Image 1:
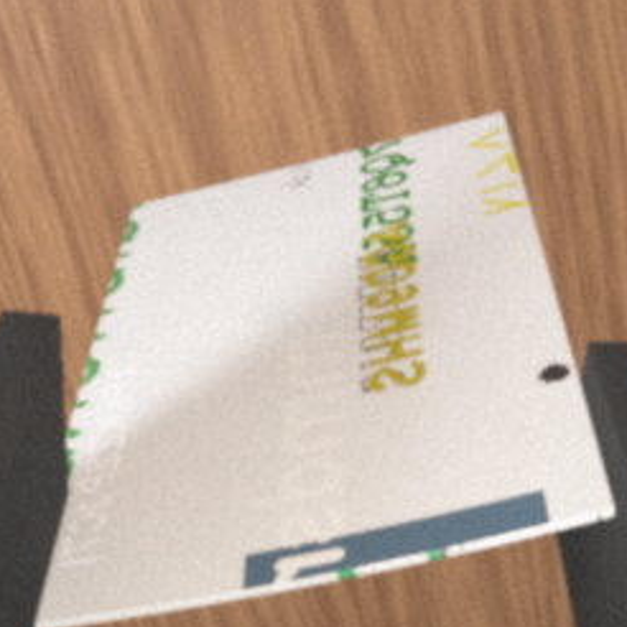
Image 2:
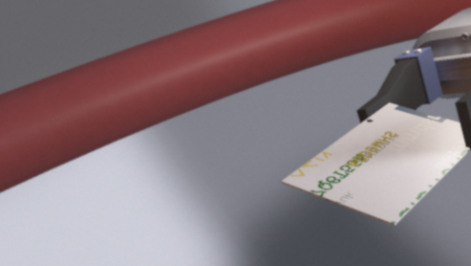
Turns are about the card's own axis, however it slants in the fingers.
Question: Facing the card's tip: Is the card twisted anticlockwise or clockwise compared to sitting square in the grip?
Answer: clockwise
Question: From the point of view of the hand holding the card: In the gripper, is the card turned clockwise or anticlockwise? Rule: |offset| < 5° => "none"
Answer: anticlockwise
